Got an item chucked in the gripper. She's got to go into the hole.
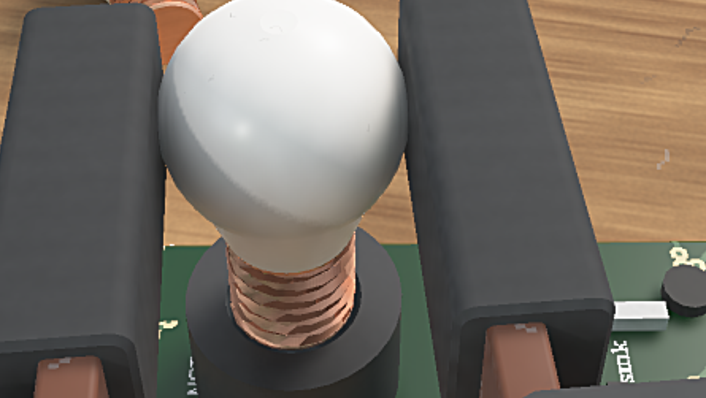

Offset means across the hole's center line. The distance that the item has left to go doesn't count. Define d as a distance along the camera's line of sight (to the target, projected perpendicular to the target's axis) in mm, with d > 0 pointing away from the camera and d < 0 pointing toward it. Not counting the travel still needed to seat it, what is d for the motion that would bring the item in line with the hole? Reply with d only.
0.8
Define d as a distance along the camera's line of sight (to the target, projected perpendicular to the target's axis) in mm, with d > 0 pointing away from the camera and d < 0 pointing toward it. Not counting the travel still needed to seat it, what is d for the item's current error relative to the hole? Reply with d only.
-0.8
